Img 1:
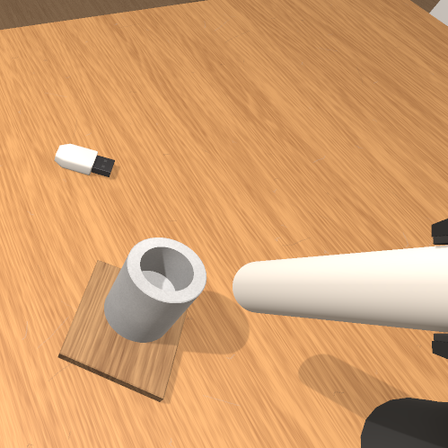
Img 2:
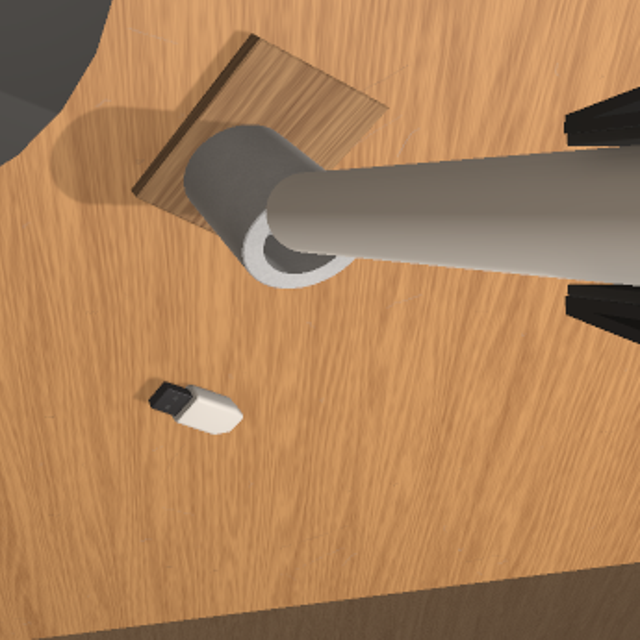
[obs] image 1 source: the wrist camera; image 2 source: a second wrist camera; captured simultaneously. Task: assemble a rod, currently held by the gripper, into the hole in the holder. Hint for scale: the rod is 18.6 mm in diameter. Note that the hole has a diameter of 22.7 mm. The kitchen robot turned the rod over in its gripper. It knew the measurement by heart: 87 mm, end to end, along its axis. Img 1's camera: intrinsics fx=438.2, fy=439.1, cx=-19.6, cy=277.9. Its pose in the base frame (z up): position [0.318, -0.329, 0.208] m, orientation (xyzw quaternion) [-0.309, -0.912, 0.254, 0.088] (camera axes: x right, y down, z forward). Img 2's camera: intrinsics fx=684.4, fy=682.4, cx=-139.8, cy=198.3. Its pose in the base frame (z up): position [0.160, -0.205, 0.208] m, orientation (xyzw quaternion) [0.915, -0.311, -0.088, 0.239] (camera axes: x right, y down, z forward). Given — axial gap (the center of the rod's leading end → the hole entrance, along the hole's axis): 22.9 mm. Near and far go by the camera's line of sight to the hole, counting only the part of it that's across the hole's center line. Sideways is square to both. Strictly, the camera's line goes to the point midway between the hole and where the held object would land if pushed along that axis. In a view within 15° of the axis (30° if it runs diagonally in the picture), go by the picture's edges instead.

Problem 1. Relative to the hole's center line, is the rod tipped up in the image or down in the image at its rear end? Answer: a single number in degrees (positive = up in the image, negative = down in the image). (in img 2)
23.1
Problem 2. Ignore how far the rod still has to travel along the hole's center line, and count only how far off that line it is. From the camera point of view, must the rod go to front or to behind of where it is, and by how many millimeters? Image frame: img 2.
To behind, 29.6 mm
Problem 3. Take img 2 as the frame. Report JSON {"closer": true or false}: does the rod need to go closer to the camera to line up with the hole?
{"closer": false}
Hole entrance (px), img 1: [166, 268]
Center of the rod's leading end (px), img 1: [258, 287]
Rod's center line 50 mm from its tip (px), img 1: [385, 288]
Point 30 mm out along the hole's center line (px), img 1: [196, 225]
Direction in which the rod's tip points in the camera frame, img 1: [0.01, 0.01, 1.00]
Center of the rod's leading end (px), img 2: [306, 212]
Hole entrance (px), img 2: [306, 240]
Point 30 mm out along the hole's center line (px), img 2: [376, 309]
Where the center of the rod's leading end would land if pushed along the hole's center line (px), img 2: [257, 167]
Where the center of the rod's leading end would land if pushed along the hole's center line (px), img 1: [227, 315]
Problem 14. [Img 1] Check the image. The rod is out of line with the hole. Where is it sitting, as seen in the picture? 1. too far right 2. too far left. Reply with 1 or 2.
1
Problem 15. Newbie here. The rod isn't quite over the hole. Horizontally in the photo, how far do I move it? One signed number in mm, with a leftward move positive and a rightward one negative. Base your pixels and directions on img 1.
+29.9 mm
